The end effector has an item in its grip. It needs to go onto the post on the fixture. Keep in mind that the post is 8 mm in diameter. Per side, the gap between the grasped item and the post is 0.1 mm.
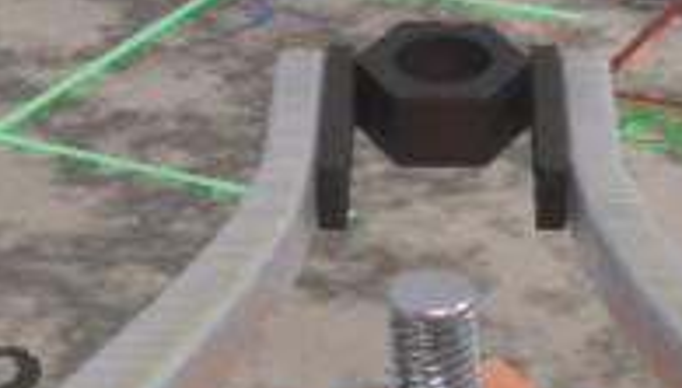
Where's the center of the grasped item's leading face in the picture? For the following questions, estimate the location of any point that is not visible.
(442, 128)
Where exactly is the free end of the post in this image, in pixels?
(432, 290)
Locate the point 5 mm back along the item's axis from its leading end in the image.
(442, 77)
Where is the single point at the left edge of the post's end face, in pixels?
(388, 291)
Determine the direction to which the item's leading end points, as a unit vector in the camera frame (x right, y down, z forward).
[0.00, 0.86, 0.51]
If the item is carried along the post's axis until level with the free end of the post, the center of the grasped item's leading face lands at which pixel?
(447, 286)
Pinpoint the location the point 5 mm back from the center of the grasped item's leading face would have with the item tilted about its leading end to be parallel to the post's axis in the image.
(440, 74)
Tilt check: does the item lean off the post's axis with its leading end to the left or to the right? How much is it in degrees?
left, 2°
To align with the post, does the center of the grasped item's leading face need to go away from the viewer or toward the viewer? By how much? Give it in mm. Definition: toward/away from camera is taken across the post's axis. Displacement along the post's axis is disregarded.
toward, 1 mm
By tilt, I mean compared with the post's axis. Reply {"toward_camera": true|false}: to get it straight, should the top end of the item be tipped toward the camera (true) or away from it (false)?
{"toward_camera": false}
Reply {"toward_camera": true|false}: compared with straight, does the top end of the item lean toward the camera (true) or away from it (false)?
{"toward_camera": true}
